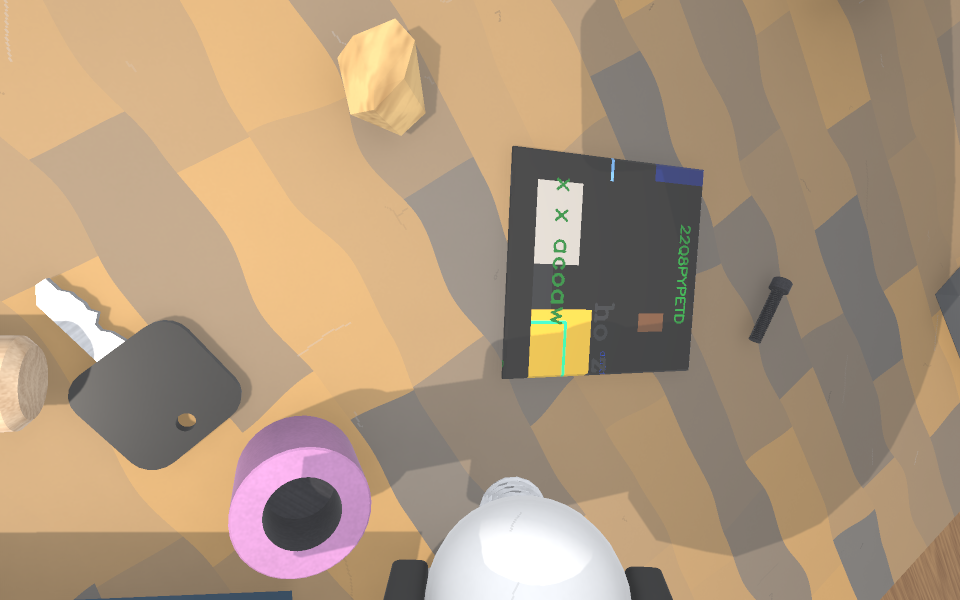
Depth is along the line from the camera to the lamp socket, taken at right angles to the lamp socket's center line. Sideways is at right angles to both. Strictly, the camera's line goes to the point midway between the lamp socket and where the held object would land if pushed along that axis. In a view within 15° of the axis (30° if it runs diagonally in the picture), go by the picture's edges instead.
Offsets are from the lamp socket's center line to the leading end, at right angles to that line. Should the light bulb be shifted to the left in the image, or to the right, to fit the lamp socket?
It should be shifted to the left.

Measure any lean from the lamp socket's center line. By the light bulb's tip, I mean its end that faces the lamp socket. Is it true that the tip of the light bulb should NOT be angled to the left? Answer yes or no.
no

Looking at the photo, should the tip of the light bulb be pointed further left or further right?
It should be pointed further left.

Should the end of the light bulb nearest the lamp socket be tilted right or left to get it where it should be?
left

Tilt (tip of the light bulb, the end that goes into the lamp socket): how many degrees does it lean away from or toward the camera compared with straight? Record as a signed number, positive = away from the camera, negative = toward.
11°

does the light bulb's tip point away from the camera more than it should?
yes
